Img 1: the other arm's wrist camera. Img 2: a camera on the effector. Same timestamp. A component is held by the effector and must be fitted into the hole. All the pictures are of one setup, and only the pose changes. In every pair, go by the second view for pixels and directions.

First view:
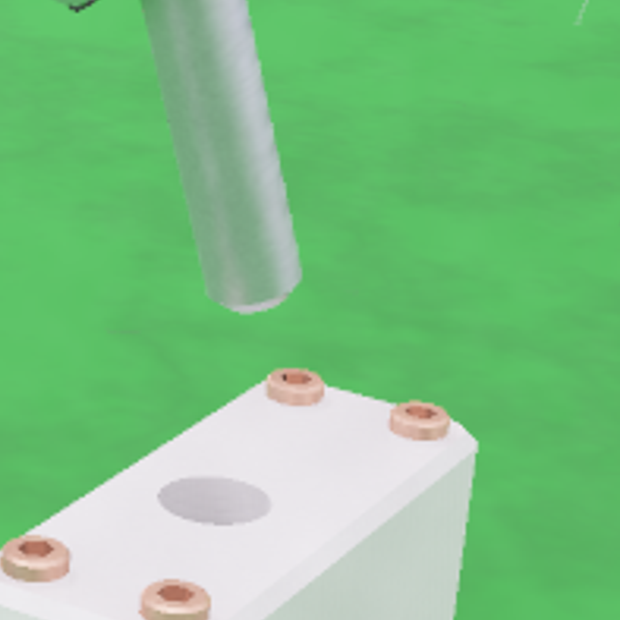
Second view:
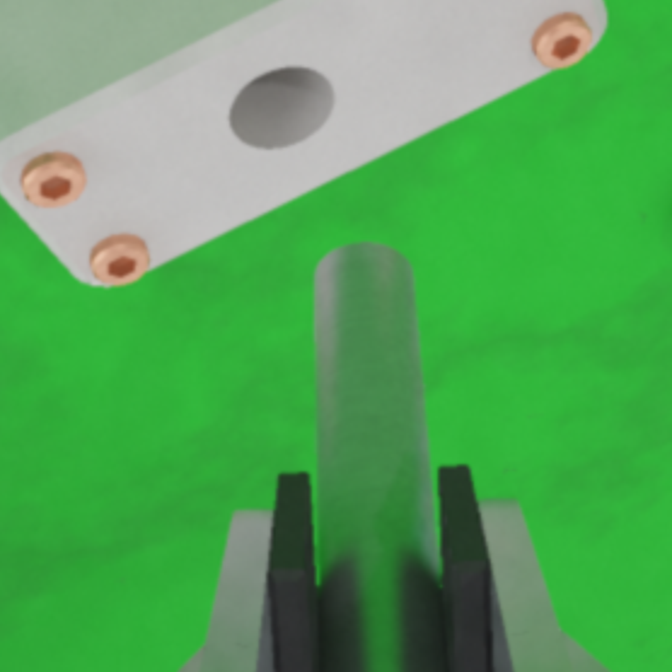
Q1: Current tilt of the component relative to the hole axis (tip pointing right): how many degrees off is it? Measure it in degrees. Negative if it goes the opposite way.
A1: 13.7

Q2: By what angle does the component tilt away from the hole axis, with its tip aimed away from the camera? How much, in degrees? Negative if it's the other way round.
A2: 10.2

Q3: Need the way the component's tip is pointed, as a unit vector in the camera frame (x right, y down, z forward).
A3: [-0.02, -0.62, 0.79]

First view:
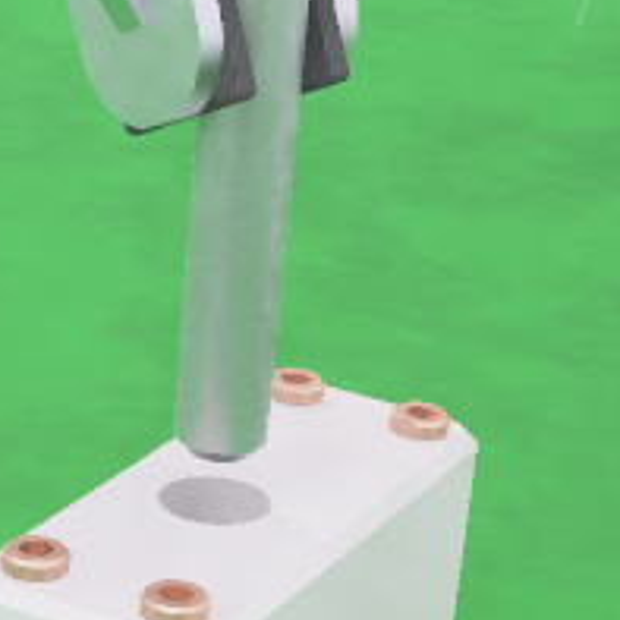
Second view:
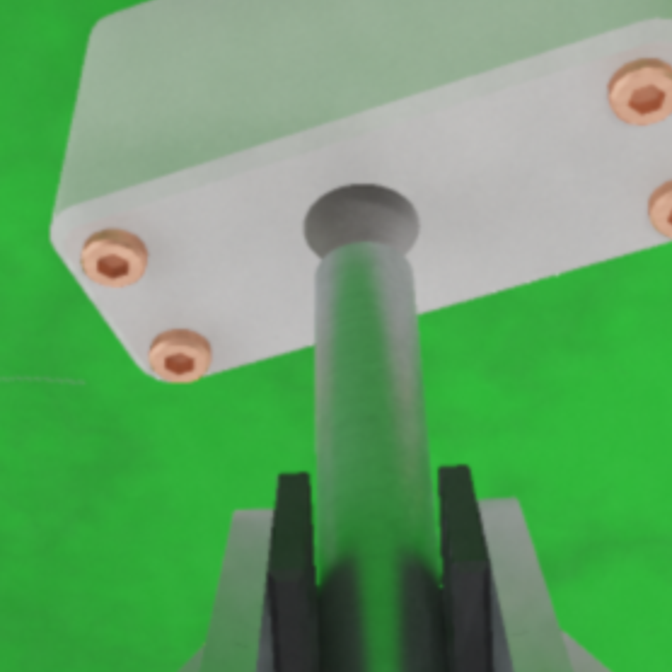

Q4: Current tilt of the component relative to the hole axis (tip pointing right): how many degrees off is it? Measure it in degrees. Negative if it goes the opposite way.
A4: 0.0

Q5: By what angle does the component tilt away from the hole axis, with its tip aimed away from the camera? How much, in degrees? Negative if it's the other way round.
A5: 0.0

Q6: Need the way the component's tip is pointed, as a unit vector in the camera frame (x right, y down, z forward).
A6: [-0.02, -0.62, 0.79]

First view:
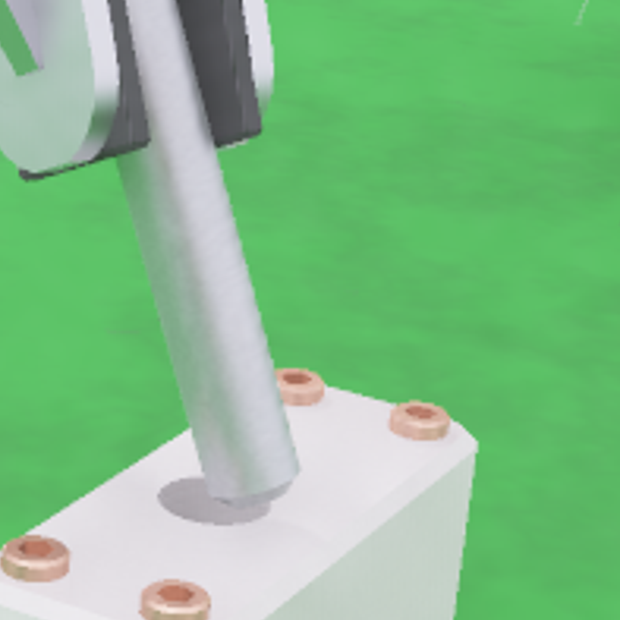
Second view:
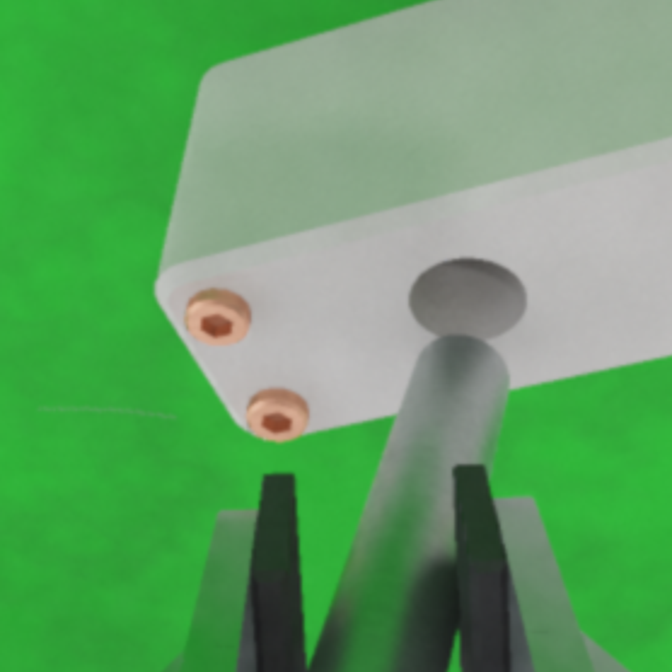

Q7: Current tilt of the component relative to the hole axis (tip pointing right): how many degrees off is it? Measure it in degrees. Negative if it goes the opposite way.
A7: 8.1

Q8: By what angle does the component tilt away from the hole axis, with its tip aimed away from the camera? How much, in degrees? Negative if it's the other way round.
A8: 19.7

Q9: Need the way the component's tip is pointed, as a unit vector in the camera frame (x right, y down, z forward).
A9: [0.22, -0.32, 0.92]
